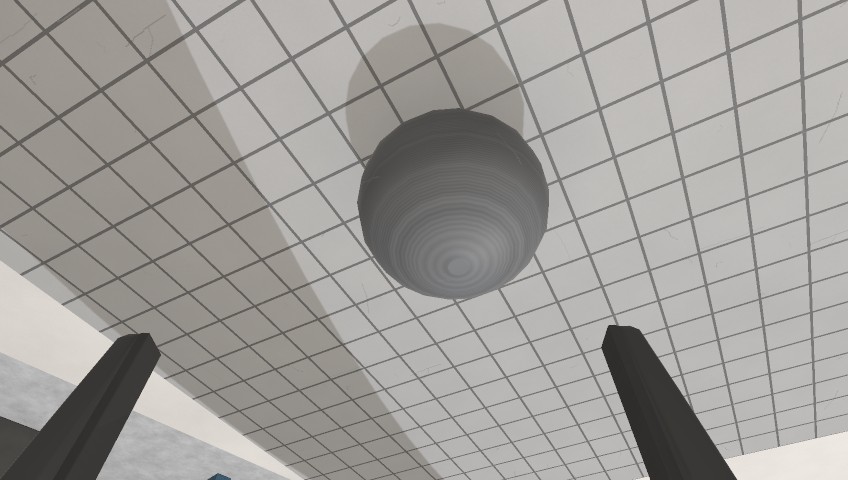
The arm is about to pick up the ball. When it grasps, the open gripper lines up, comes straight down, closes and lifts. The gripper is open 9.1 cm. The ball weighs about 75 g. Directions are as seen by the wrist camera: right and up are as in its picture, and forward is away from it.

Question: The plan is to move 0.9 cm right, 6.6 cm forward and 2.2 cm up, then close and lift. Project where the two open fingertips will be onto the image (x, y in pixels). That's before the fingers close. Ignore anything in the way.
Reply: (288, 235) and (557, 230)

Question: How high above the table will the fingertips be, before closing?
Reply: 3.4 cm

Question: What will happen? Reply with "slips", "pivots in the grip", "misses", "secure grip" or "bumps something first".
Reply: secure grip

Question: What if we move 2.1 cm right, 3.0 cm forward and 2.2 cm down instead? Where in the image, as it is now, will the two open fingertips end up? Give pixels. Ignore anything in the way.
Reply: (298, 399) and (641, 394)

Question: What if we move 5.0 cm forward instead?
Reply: (246, 308) and (543, 303)
